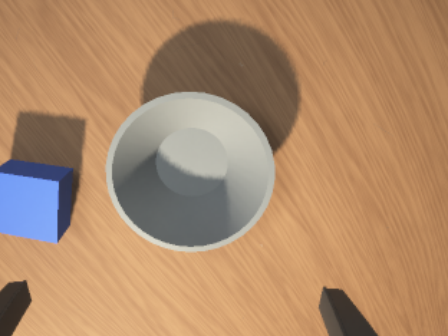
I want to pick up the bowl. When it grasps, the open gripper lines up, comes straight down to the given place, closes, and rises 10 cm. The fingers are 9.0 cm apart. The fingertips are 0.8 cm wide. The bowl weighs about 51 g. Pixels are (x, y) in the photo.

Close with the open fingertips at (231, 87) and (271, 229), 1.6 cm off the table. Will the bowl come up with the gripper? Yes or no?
No
